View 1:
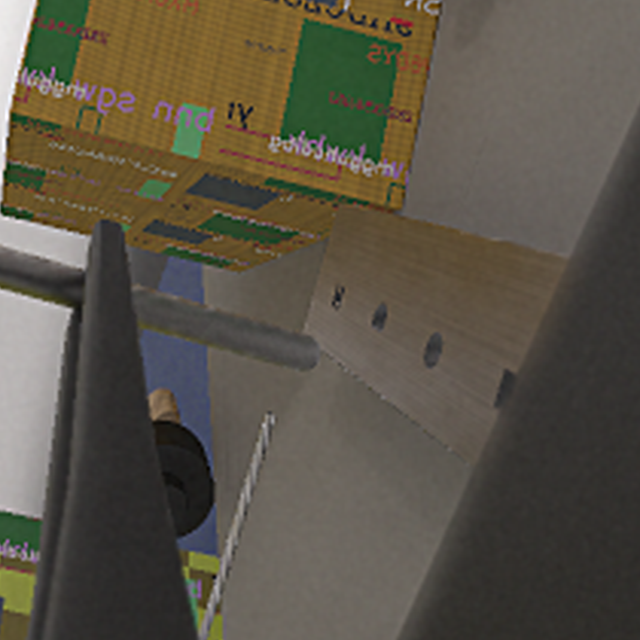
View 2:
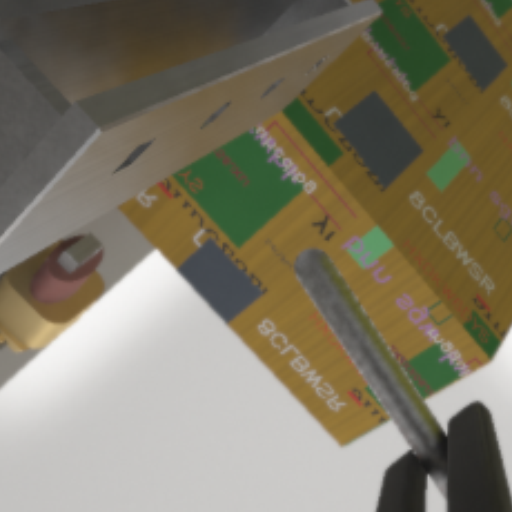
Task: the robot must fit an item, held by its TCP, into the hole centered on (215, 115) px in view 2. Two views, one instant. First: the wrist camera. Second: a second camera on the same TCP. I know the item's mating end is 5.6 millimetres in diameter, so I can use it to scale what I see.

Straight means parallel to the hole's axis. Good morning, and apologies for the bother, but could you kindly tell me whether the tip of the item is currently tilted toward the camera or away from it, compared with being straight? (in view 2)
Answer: Away

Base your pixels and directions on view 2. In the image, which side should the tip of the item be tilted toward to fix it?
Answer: Left

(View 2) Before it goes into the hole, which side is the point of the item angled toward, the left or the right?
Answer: It's angled toward the right.

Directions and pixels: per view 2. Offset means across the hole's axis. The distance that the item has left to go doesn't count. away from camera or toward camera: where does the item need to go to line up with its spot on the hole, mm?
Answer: away from camera, 14.5 mm

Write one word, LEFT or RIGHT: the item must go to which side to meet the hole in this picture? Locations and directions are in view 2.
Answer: RIGHT
